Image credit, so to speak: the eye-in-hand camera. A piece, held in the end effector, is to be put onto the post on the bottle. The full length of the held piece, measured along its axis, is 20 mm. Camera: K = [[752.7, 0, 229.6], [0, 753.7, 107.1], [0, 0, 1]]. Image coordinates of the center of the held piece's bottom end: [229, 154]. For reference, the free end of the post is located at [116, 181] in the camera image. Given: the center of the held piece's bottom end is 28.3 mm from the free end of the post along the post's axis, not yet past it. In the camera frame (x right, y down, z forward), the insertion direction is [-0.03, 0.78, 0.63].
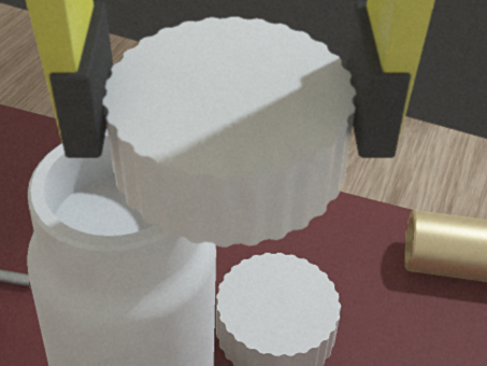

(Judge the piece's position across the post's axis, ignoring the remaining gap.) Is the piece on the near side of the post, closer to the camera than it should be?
Yes
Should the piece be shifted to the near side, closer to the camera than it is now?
No
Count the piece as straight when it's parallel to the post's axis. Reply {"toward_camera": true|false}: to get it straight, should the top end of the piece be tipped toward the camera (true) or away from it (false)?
{"toward_camera": false}
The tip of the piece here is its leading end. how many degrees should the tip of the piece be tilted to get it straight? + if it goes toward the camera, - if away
+1.5°
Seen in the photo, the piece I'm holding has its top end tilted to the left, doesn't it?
Yes
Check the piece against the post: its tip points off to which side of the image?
Right
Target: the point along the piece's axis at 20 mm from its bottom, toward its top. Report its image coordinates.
[229, 87]
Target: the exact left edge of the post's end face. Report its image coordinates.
[31, 184]
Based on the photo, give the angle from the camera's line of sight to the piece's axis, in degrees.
45.6°
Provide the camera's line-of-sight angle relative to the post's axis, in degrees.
45.6°
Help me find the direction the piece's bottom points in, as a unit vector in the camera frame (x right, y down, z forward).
[0.00, 0.76, 0.65]
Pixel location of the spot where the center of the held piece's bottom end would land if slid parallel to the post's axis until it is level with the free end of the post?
[226, 236]
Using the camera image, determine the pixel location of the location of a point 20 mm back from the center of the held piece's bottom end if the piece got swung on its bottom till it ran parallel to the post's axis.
[232, 86]
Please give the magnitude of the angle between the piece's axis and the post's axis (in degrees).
2.3°
